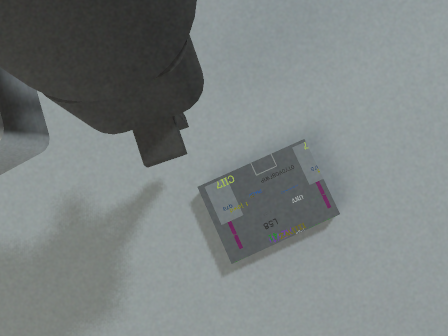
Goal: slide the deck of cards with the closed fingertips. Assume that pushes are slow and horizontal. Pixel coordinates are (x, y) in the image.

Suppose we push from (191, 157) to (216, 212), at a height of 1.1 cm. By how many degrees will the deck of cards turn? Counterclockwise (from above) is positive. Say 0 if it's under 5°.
22
